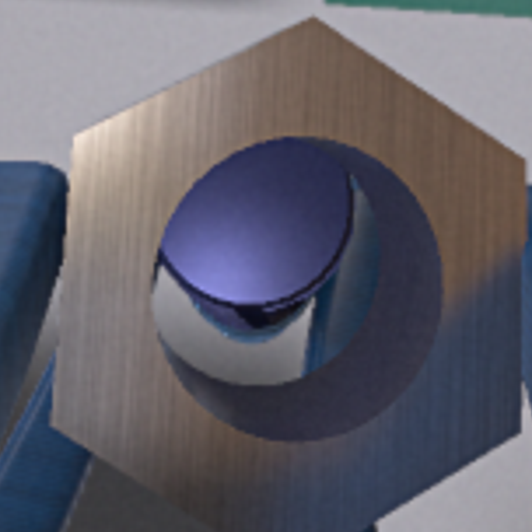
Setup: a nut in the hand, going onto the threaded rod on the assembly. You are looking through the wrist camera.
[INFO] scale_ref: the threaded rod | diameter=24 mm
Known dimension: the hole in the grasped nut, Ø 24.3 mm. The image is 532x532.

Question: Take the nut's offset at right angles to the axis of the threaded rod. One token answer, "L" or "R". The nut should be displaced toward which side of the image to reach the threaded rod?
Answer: L
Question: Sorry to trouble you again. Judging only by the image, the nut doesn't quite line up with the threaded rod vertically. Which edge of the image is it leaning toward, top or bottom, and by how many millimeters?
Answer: Bottom, 7.0 mm
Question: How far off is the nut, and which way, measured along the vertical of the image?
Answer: 7.0 mm toward the bottom
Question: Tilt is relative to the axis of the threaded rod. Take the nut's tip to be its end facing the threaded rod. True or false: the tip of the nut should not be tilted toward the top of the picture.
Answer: True
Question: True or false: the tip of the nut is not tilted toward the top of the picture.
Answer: False
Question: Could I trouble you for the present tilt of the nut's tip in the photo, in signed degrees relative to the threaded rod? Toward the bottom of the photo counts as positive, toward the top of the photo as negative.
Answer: -11°
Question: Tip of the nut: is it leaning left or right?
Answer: Left.
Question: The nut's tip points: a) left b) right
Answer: a
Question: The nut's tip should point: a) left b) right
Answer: b
